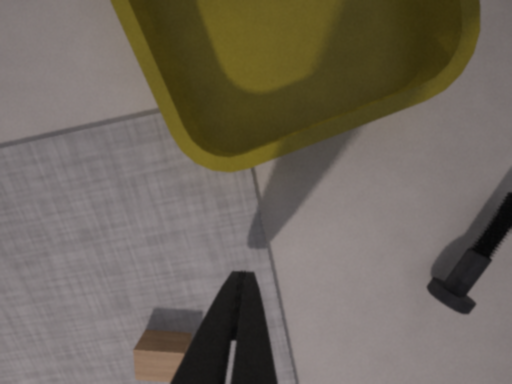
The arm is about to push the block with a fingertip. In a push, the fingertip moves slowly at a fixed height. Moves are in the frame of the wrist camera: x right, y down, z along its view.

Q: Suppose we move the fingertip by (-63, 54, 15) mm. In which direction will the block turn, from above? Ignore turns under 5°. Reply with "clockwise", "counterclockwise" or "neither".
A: counterclockwise

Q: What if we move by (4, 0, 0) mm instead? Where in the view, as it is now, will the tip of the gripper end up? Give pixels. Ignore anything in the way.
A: (250, 275)

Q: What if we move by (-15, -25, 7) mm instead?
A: (219, 232)

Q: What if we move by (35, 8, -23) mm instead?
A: (310, 306)

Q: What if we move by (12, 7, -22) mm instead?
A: (265, 304)

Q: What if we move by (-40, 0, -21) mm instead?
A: (162, 289)
